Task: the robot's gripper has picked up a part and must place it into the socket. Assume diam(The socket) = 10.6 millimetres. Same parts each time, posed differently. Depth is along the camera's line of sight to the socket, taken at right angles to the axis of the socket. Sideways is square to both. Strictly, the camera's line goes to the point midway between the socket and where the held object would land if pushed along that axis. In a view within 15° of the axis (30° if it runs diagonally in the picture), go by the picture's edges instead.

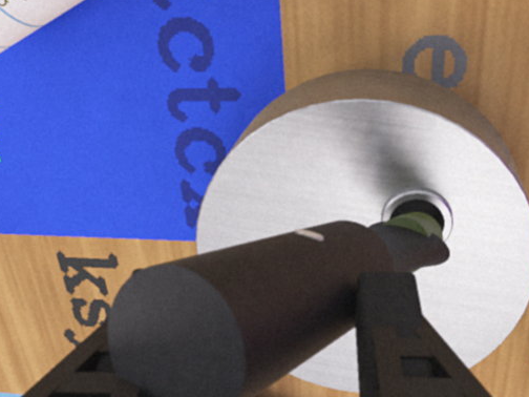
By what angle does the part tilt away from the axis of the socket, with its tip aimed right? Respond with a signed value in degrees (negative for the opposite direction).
16

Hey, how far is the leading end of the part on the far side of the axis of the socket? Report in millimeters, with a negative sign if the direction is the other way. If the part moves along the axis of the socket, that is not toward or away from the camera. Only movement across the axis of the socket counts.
0

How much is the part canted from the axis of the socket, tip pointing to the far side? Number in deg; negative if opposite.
22

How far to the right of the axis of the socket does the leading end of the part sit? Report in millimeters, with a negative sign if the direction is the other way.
0
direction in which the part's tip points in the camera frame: [0.44, -0.13, 0.89]

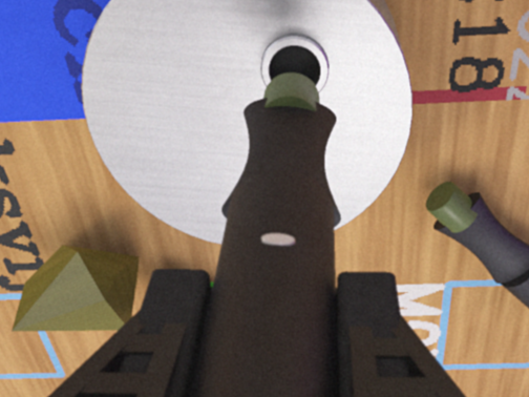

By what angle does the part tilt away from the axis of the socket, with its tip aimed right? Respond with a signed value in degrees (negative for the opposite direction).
0

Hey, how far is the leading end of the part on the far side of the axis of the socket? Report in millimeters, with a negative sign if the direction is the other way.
-2

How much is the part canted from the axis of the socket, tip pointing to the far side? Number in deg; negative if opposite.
0
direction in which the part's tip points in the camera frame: [0.02, -0.62, 0.79]

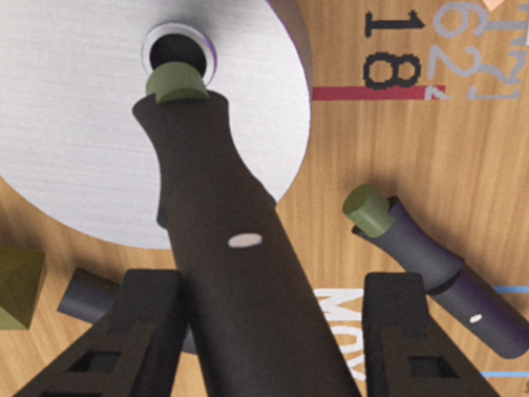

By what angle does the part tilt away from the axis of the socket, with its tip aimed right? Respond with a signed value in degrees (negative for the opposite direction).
-18

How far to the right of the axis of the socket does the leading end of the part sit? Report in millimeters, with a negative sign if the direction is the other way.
1
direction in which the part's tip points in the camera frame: [-0.31, -0.63, 0.71]

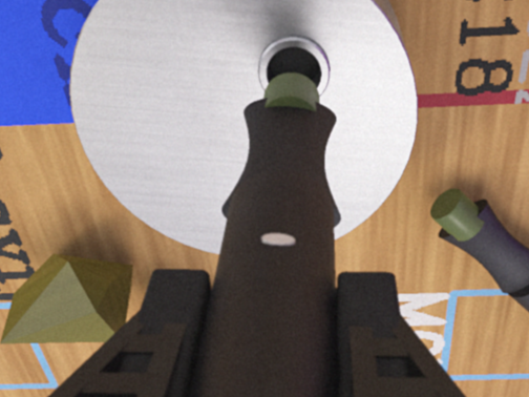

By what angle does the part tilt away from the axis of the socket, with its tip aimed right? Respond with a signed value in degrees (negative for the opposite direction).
0

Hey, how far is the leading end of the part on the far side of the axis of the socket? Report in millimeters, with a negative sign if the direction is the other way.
0

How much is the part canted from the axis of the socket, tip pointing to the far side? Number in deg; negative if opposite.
0

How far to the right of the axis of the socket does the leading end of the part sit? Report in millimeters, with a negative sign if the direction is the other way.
0
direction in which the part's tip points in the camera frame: [0.02, -0.62, 0.79]

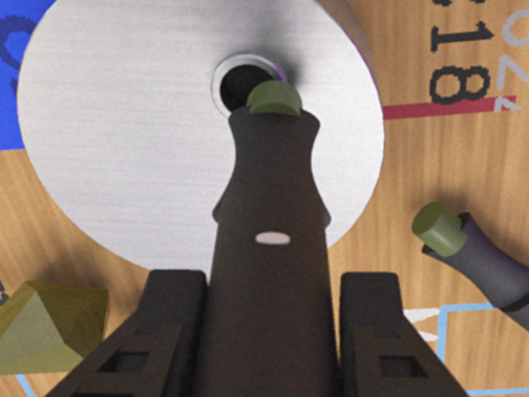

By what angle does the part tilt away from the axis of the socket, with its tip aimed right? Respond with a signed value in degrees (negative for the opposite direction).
-2

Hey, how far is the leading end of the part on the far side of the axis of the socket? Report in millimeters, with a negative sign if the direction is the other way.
0

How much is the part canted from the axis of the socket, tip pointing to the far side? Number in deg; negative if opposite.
2

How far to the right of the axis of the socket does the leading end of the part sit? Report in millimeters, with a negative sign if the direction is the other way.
5
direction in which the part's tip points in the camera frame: [-0.03, -0.59, 0.80]

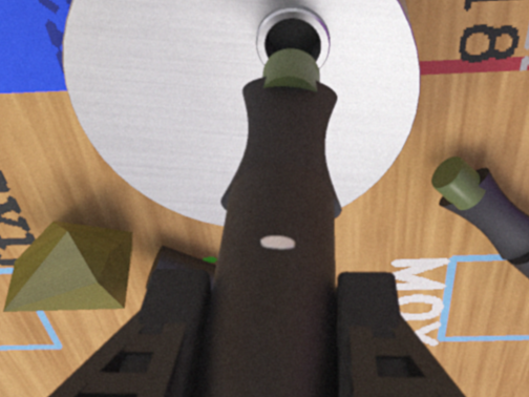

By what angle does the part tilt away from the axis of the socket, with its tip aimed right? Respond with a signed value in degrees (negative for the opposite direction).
0

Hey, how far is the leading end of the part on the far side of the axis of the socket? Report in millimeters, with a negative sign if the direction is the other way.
0

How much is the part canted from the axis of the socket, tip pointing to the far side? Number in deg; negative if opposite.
0

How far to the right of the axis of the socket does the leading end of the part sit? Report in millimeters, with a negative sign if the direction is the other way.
0
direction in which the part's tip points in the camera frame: [0.02, -0.68, 0.73]

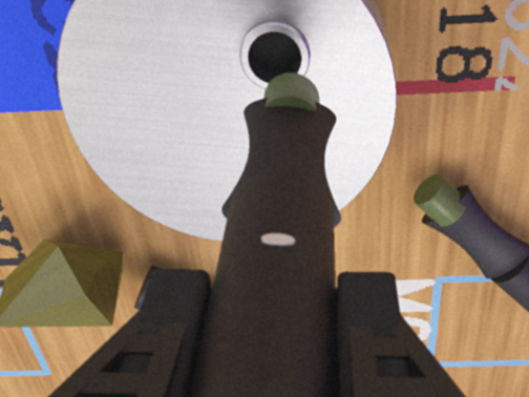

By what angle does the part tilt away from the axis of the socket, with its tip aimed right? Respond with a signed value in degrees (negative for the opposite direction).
0

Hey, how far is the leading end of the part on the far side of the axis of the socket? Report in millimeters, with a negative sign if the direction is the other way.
1

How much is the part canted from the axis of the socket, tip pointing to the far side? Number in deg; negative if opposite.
0

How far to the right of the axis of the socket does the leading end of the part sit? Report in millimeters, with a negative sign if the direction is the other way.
4
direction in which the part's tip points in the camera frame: [0.02, -0.62, 0.79]

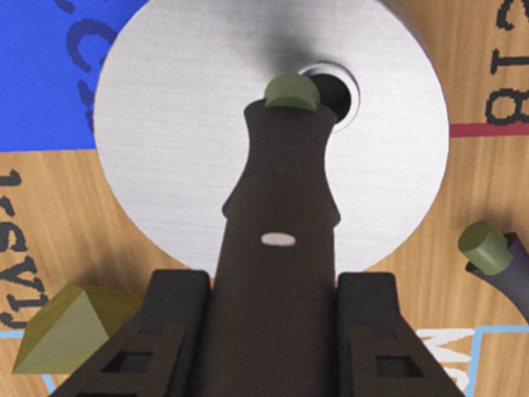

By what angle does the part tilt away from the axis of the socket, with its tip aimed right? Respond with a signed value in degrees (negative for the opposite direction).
-1

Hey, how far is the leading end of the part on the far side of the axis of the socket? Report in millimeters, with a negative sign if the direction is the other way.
-2

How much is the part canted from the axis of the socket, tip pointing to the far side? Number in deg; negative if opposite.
-3

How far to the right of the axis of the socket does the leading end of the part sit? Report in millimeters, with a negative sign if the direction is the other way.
-6
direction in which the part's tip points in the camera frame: [0.02, -0.62, 0.79]
